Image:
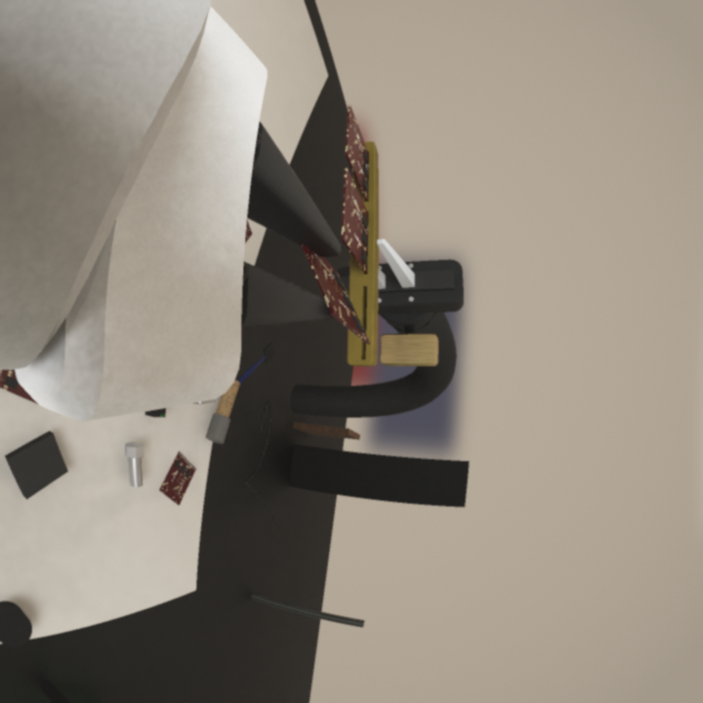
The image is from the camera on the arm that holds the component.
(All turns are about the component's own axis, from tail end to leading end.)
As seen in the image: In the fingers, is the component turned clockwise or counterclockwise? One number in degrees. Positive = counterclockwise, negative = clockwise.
+27
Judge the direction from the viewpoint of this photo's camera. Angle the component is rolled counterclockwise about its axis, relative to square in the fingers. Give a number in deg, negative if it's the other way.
+27
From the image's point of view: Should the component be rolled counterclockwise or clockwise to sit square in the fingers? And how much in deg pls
clockwise, 27°
